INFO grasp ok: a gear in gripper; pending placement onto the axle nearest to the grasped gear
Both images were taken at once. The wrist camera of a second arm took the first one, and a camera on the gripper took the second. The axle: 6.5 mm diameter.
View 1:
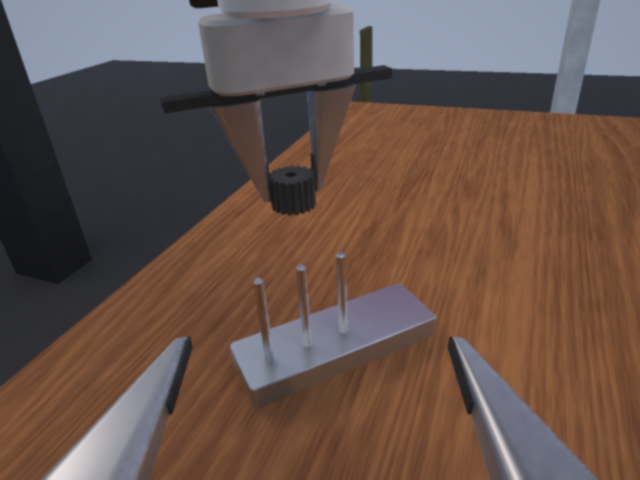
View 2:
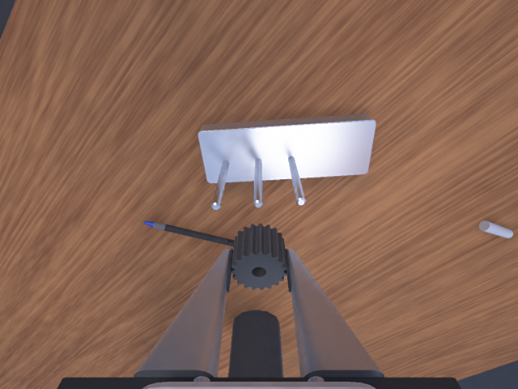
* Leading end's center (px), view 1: (293, 205)
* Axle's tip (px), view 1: (300, 266)
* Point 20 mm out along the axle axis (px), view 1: (298, 240)
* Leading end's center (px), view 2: (259, 242)
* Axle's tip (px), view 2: (258, 205)
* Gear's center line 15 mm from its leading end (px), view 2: (259, 263)
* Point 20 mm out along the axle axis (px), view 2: (258, 223)
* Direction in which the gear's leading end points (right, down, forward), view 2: [0.00, -0.55, 0.84]
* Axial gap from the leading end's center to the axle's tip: 42.9 mm
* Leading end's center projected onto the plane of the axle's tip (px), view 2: (259, 199)
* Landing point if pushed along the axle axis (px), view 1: (299, 262)

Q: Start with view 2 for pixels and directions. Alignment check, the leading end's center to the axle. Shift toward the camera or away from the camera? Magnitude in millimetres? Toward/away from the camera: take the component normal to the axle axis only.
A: 4.9 mm away

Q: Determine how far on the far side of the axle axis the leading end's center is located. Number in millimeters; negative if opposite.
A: -4.9

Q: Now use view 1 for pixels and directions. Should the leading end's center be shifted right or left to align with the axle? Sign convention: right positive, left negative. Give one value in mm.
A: 0.9
